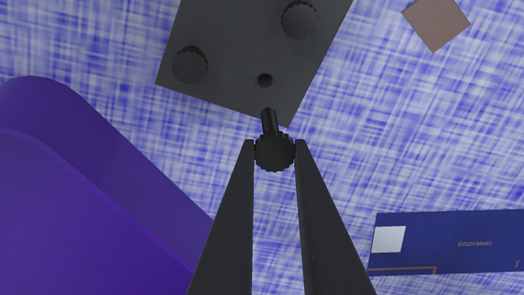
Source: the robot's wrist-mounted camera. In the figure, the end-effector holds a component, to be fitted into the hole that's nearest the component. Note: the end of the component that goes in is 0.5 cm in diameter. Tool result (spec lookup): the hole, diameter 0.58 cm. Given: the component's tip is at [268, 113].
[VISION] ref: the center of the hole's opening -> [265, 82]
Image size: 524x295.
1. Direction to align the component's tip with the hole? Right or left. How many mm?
0 mm
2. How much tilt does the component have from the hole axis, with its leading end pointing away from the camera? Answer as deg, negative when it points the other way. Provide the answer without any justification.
2.6
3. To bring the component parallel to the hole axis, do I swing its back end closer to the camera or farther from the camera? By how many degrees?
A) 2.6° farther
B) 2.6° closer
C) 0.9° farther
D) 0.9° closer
A
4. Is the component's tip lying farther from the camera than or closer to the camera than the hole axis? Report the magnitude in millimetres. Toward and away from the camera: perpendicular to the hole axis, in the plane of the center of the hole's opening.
closer, 1 mm
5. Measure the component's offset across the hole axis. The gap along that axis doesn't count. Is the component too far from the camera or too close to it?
Too close to the camera, by 1 mm.
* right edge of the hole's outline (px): [273, 81]
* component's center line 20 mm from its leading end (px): [273, 146]
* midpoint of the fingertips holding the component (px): [274, 150]
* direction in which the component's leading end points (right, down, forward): [-0.07, -0.52, 0.85]
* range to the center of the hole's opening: 18.3 cm
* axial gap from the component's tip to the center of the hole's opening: 25 mm
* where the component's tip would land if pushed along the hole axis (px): [264, 79]
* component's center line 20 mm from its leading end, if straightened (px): [272, 149]
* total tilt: 3.0°
